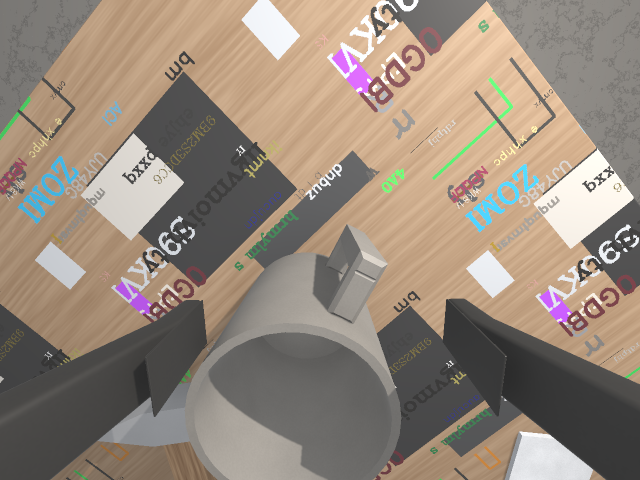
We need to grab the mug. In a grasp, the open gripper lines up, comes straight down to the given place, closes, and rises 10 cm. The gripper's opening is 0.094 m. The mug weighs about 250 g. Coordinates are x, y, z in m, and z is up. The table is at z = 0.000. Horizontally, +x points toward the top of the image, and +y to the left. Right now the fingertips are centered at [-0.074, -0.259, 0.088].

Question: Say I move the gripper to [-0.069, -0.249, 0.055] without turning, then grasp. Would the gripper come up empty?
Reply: No.

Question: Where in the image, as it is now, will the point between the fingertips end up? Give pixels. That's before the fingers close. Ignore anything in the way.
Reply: [302, 281]

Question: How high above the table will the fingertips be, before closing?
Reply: 0.055 m

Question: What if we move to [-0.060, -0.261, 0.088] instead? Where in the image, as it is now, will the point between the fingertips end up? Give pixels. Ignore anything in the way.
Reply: [328, 287]

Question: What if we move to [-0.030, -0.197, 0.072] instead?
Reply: [177, 205]

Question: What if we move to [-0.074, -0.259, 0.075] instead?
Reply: [324, 307]

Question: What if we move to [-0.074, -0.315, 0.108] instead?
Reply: [494, 350]

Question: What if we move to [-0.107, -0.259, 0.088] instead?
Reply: [323, 395]

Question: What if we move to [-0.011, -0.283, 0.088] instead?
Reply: [391, 155]

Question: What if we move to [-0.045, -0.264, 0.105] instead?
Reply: [339, 262]

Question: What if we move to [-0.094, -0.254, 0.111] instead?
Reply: [307, 410]
